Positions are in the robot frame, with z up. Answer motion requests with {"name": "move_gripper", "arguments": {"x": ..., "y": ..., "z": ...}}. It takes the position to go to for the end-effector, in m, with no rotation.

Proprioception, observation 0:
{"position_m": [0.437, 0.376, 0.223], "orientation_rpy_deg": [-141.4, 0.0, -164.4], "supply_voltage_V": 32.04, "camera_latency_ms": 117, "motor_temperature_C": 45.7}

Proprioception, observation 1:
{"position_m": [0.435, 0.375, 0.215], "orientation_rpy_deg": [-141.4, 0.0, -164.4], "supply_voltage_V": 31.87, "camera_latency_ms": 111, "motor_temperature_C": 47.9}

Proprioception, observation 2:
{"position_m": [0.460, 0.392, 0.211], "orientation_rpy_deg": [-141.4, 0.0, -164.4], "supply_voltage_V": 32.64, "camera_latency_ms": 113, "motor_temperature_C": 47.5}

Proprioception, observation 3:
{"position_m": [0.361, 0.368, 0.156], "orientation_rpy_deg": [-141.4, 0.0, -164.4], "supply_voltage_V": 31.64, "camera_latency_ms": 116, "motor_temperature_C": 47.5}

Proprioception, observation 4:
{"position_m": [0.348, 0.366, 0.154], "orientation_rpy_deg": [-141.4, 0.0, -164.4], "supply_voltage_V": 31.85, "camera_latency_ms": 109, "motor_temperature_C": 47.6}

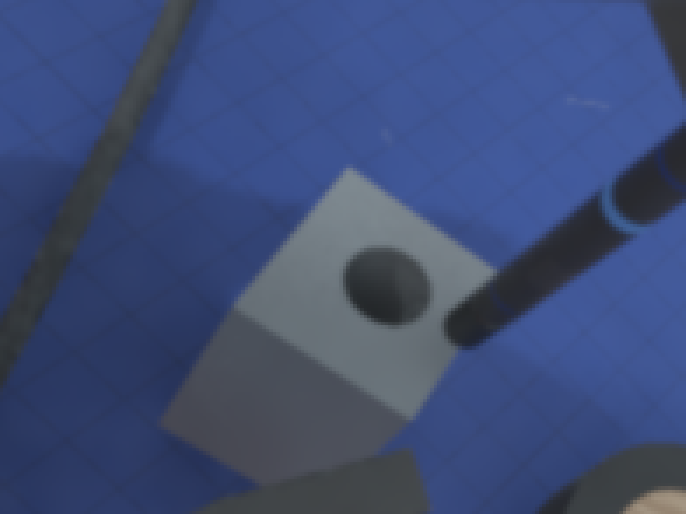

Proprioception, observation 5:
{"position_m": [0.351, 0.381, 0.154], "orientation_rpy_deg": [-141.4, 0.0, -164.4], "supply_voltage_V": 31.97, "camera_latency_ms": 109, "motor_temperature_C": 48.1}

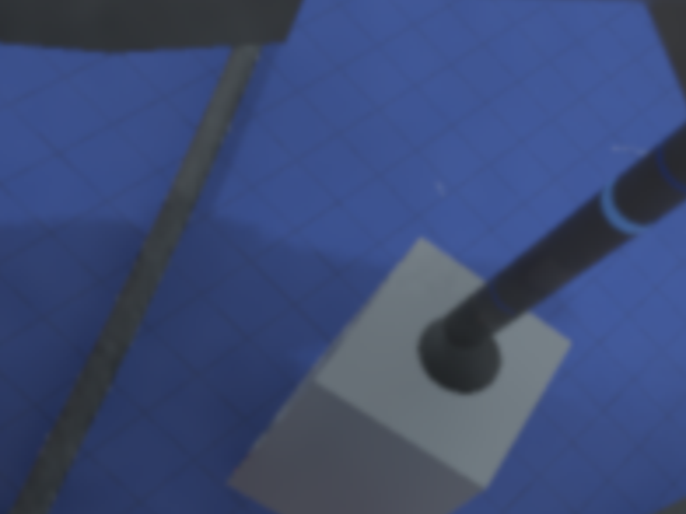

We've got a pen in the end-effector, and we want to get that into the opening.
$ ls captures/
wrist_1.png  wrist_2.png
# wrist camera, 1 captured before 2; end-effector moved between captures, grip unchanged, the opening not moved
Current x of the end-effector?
0.351

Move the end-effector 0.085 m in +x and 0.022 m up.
{"name": "move_gripper", "arguments": {"x": 0.436, "y": 0.381, "z": 0.176}}

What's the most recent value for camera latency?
109 ms

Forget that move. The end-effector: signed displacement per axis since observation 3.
[-0.010, 0.013, -0.002]

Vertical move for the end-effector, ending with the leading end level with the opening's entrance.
{"name": "move_gripper", "arguments": {"x": 0.351, "y": 0.381, "z": 0.150}}
